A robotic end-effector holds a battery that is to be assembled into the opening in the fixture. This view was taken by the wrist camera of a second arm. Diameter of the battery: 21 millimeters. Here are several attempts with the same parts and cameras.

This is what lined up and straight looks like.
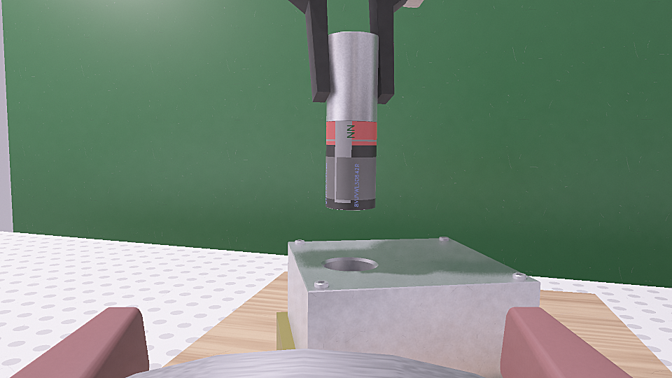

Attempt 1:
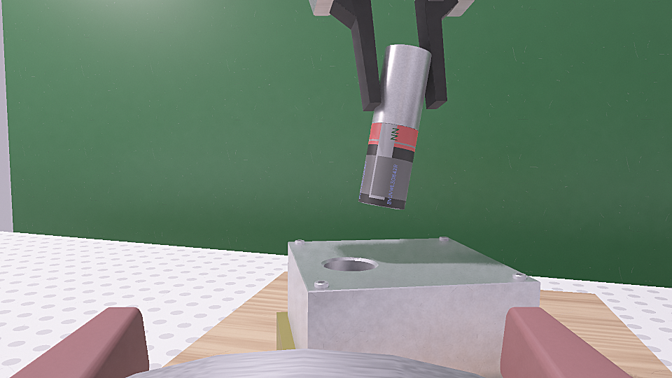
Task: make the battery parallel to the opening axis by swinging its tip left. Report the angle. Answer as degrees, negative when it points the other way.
-9
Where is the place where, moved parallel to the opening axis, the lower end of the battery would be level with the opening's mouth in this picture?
(380, 257)
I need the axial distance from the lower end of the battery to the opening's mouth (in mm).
23.3

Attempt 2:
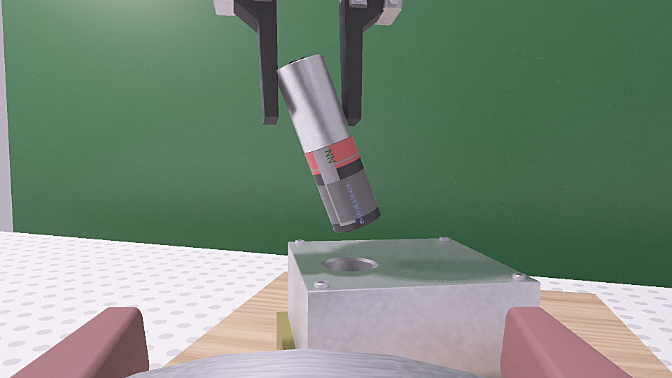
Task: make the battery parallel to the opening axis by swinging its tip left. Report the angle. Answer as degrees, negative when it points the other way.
21
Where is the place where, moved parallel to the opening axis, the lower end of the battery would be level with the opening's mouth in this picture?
(356, 263)
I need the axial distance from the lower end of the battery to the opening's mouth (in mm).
17.6

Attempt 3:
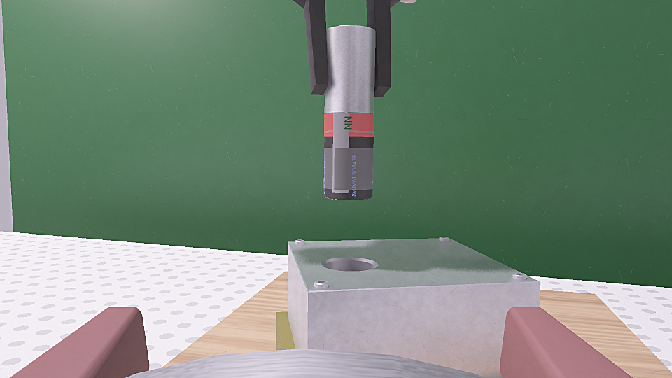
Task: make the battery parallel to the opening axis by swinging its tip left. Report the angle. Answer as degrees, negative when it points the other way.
0
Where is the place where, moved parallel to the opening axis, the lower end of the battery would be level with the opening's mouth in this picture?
(347, 261)
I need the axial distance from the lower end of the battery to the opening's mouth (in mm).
27.8

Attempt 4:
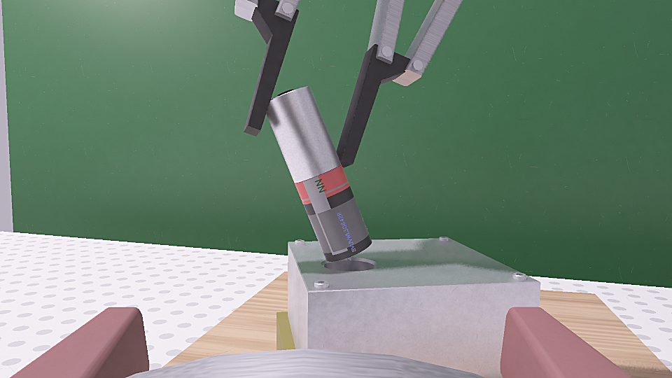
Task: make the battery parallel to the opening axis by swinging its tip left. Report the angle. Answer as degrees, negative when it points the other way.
22
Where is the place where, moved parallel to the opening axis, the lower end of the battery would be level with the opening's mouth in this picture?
(349, 263)
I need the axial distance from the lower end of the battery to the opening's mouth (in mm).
5.5

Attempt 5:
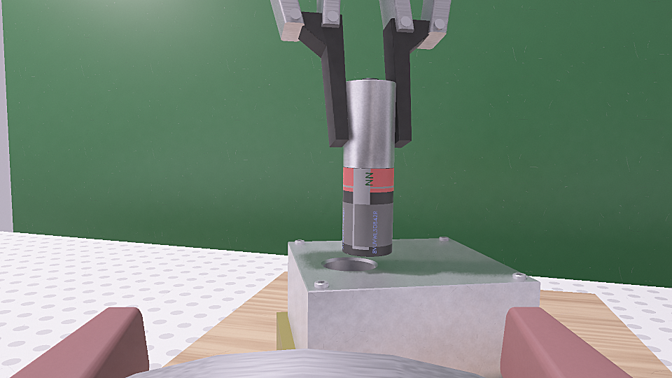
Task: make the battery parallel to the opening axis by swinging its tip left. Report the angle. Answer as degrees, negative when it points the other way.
0
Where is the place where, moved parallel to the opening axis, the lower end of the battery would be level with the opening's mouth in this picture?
(366, 265)
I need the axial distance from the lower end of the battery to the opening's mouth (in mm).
5.8

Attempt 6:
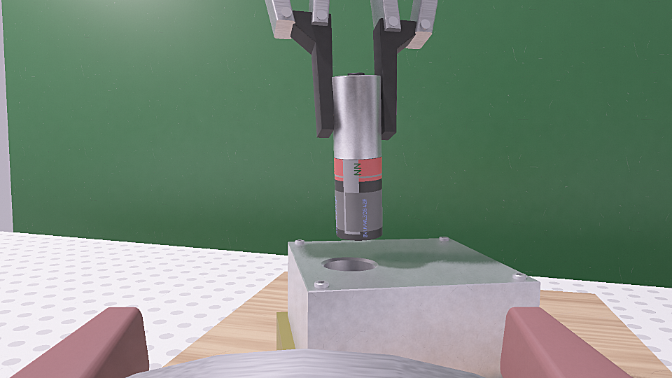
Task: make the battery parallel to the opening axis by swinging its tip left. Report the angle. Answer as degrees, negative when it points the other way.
2
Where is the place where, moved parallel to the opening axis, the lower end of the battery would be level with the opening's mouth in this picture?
(359, 256)
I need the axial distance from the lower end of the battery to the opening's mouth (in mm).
9.9

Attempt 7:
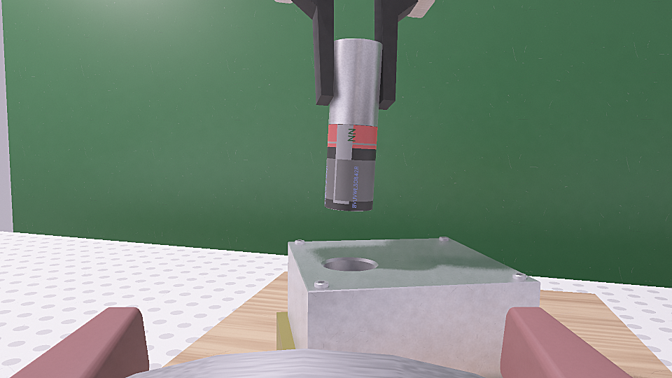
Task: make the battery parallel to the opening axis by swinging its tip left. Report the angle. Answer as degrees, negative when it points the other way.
-2
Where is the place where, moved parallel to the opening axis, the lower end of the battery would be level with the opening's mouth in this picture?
(347, 260)
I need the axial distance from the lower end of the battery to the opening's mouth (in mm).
23.0
